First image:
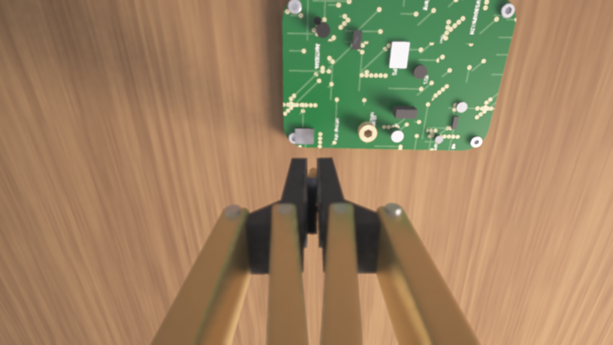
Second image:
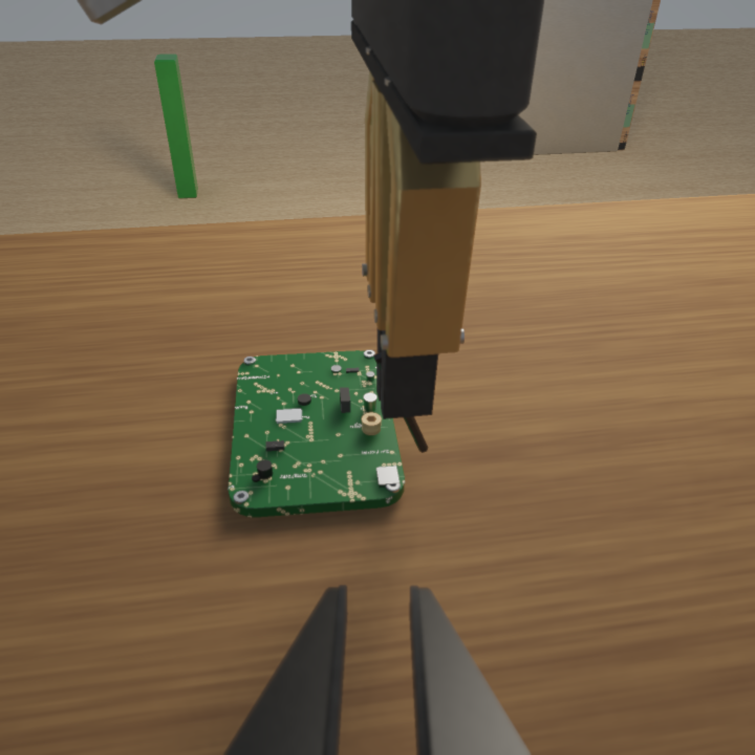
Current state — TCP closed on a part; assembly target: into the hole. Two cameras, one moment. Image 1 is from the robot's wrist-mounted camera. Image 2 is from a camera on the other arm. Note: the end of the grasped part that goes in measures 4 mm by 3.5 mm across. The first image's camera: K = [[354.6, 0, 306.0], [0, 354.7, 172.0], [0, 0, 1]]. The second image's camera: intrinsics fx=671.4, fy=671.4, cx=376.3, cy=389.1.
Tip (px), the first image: (313, 171)
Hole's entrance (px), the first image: (368, 133)
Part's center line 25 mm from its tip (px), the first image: (312, 175)
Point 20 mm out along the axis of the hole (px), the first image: (374, 149)
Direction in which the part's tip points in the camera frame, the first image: [0.03, -0.08, 1.00]
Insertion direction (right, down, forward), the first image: [0.01, -0.44, 0.90]
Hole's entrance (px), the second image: (371, 418)
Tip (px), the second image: (423, 449)
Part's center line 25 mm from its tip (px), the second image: (404, 407)
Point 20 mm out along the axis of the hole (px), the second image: (371, 382)
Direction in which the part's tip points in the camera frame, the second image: [0.34, 0.69, 0.63]
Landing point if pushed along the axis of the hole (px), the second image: (423, 457)
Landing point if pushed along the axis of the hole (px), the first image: (313, 167)
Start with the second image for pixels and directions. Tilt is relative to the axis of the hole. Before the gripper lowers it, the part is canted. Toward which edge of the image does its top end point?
Left
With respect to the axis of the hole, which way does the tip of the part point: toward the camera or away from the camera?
Away
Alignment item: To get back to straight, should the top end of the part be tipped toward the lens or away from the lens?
The top end should be tipped 5° away from the lens.
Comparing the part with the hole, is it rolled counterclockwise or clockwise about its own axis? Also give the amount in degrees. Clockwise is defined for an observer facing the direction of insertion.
Can't tell exactly from this view: probably between 23° clockwise and 6° counterclockwise. A closer look or another angle would help.
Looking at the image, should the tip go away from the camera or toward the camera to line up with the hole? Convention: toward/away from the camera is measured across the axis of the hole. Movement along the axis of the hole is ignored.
Away
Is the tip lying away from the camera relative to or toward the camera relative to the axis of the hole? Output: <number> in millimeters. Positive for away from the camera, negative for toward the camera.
-22.4
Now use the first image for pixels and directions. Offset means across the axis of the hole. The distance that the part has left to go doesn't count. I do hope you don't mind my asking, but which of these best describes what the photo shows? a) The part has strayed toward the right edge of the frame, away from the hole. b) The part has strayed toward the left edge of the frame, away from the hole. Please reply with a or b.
b
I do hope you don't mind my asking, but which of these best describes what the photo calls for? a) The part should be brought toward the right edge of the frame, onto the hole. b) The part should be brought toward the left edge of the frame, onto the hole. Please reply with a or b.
a
